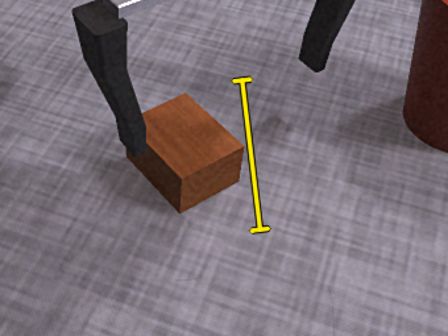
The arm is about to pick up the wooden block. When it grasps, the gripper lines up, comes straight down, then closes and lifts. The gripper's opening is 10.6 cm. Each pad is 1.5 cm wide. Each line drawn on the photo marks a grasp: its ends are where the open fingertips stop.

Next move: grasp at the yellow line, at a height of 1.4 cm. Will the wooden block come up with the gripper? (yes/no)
no
